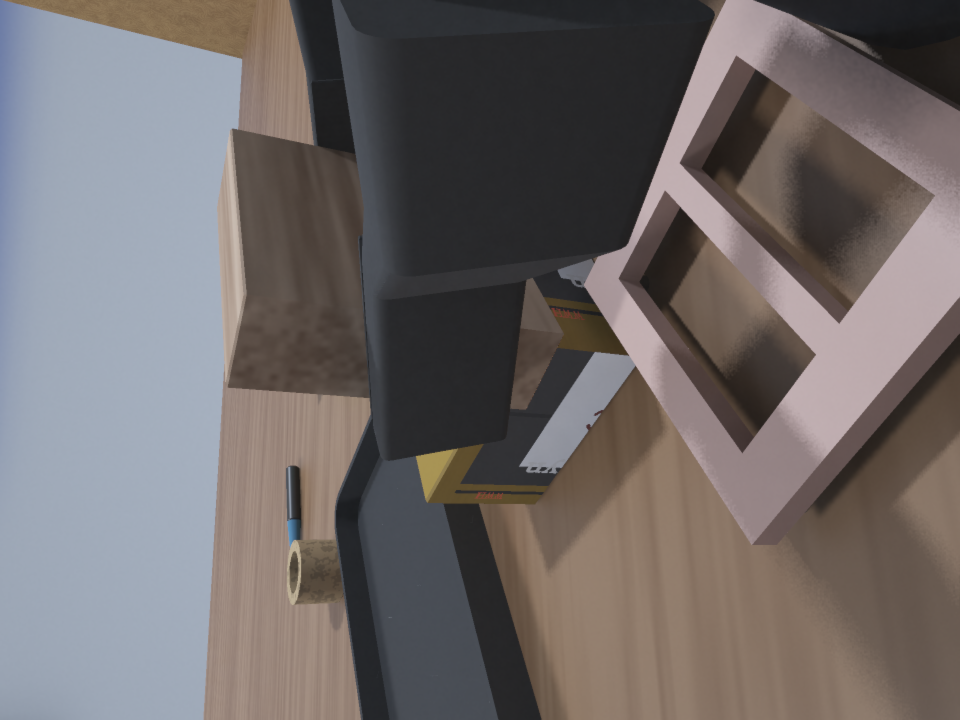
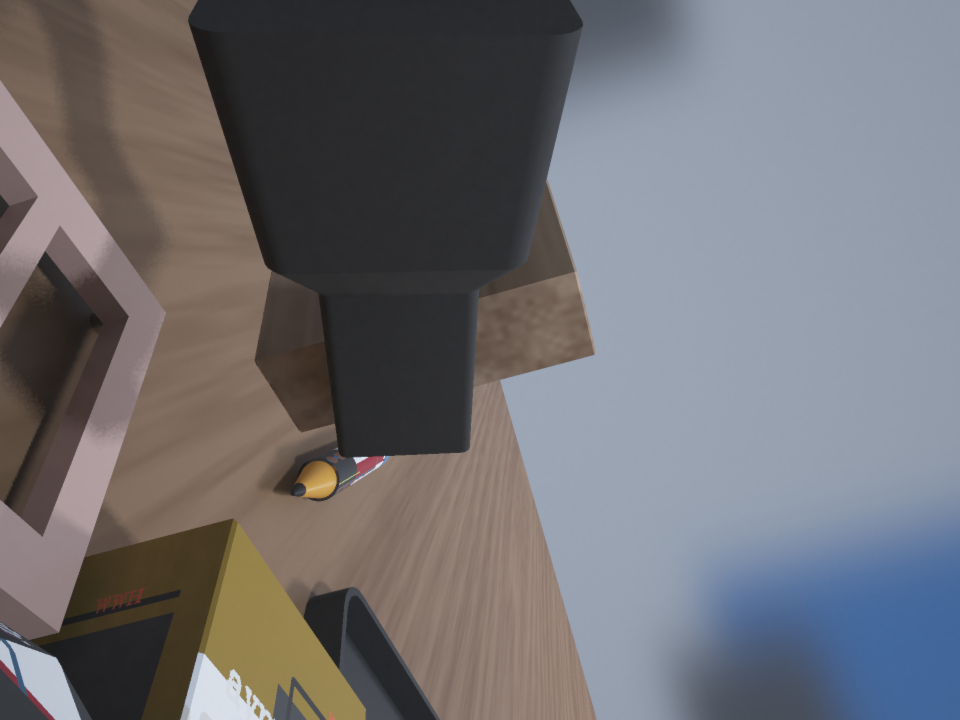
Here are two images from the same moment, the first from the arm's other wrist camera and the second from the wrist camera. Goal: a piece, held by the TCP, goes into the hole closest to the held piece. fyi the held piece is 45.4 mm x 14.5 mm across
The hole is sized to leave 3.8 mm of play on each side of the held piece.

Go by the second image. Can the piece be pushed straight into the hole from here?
Yes. It's lined up and straight, so slide it straight in.
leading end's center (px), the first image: [500, 283]
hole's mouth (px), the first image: [700, 310]
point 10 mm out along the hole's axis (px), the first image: [657, 303]
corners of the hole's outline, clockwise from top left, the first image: [665, 190], [816, 354], [742, 453], [618, 278]
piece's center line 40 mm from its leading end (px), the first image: [252, 246]
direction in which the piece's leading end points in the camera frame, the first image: [0.90, 0.09, 0.42]
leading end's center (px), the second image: [292, 299]
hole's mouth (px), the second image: [52, 365]
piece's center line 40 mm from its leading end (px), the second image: [536, 229]
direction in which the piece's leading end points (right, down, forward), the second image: [-0.96, 0.26, 0.11]
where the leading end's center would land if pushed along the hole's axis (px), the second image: [54, 368]
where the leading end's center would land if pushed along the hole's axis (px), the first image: [698, 312]

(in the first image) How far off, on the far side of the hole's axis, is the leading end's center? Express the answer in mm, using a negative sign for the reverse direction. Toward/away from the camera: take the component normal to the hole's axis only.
0.3

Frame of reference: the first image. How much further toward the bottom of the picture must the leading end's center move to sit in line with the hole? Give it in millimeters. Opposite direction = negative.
-0.5

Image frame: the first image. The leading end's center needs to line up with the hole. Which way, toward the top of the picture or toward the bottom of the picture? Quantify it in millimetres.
up, 0.5 mm
